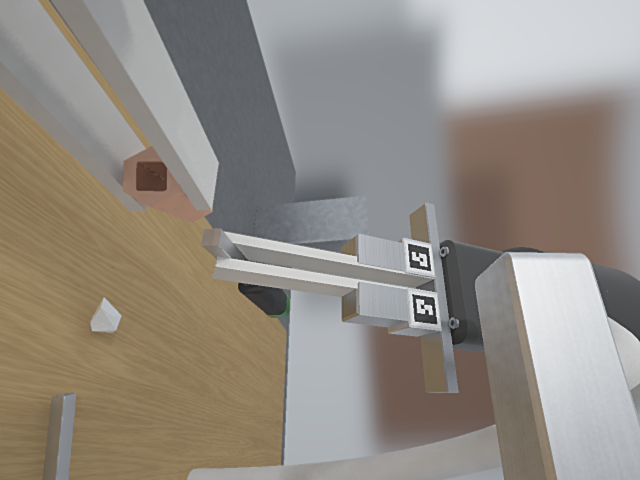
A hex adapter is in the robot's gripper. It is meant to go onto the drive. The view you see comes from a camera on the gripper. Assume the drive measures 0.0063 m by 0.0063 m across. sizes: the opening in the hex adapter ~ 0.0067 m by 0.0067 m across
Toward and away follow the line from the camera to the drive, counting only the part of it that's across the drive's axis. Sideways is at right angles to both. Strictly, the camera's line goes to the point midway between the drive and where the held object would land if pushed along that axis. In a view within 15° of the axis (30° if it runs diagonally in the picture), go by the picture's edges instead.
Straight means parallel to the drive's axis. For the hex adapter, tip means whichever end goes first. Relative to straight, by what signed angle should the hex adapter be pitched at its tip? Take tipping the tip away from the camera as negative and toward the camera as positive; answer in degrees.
+24°

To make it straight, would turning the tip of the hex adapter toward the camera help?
Yes

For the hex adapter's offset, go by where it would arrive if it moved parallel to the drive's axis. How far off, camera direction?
6.5 mm too far from the camera.

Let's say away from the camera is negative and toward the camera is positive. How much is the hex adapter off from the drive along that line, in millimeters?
-6.5 mm

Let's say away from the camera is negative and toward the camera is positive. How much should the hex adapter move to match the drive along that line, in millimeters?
+6.5 mm
